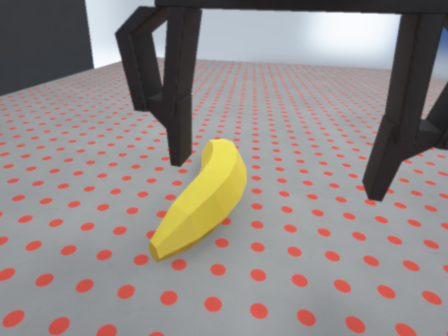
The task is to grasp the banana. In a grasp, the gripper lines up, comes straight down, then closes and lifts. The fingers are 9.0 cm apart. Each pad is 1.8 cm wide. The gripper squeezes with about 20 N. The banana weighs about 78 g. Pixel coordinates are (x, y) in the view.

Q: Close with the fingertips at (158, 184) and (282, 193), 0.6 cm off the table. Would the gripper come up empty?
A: No.
